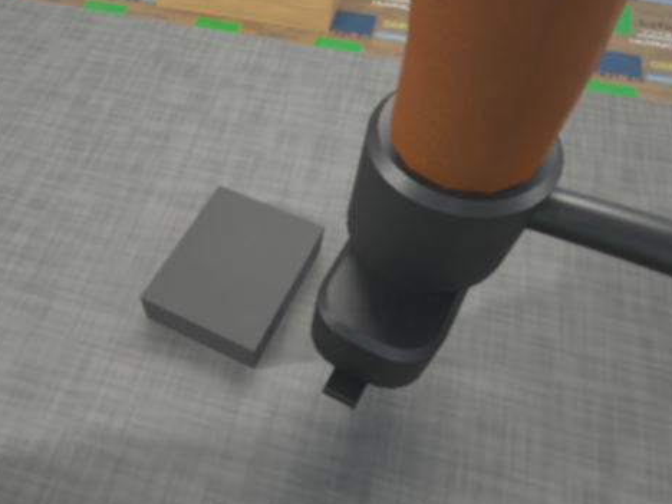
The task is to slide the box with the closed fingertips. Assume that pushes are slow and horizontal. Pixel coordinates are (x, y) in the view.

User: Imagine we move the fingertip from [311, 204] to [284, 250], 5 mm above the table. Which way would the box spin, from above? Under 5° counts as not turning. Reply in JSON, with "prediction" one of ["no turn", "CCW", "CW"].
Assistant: {"prediction": "CW"}
